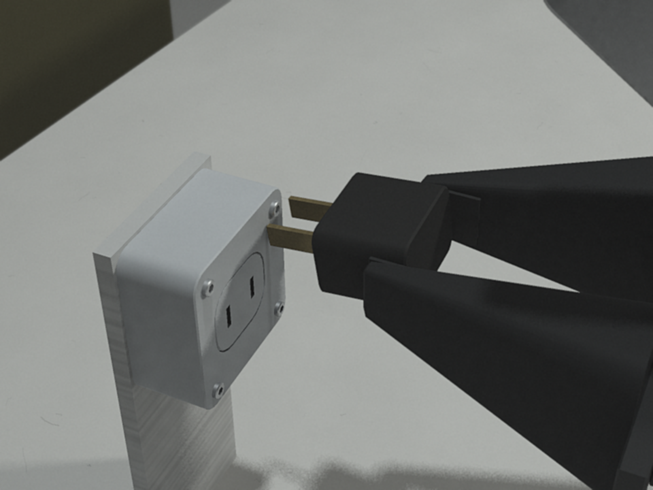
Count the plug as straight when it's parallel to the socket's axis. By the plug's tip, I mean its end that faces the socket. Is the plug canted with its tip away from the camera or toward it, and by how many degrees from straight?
Tip away from the camera, 5°
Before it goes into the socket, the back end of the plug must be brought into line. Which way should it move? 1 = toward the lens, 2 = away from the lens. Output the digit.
2
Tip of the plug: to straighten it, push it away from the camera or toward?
Toward
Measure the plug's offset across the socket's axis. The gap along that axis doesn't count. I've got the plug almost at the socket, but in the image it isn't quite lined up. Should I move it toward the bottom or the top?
bottom
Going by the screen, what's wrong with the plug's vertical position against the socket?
It's high
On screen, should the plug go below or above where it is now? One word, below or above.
below
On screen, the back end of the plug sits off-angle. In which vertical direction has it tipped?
Up
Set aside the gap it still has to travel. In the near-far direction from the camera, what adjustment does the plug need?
Move it nearer the camera.
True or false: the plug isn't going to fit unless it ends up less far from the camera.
True
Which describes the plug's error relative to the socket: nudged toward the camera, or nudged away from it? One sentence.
It's nudged away from the camera.
